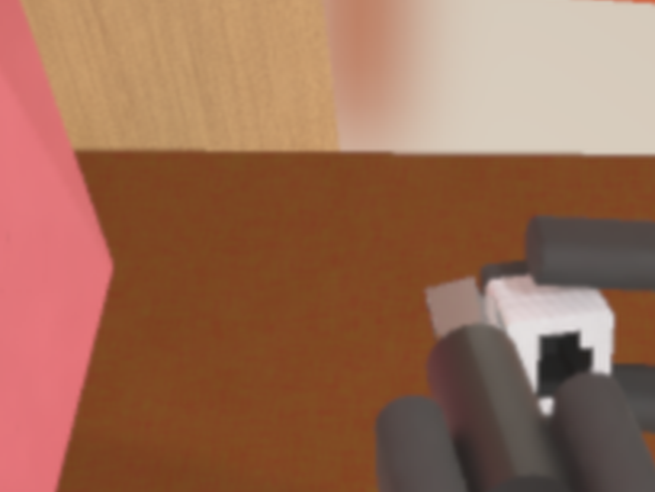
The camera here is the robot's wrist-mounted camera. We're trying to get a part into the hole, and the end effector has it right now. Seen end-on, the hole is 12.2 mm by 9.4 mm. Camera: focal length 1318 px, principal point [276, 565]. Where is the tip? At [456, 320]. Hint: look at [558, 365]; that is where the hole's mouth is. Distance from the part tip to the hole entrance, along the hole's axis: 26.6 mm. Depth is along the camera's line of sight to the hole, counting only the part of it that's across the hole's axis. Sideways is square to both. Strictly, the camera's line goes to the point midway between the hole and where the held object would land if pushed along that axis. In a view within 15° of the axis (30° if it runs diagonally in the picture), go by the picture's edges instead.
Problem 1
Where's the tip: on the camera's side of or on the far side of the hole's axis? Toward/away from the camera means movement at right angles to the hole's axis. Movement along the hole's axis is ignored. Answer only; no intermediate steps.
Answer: camera's side

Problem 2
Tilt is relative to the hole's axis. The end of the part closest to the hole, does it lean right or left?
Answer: It leans right.

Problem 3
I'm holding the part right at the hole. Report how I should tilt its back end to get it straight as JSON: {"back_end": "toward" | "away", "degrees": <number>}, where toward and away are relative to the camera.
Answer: {"back_end": "away", "degrees": 2}

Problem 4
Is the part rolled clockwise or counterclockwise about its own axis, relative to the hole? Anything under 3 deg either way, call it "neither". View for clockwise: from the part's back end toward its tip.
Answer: counterclockwise

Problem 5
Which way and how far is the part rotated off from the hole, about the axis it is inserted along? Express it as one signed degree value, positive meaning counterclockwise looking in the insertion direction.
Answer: +9°

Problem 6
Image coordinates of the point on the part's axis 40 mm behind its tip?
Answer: [509, 476]

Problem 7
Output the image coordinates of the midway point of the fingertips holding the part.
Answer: [494, 434]

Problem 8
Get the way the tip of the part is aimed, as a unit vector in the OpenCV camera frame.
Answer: [-0.04, -0.59, 0.81]

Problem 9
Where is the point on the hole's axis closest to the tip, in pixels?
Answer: [602, 451]

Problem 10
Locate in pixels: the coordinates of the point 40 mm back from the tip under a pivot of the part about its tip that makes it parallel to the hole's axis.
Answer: [521, 479]

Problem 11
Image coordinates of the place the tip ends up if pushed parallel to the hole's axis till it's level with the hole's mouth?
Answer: [424, 242]

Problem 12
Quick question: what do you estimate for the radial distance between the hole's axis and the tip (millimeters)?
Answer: 32.6 mm
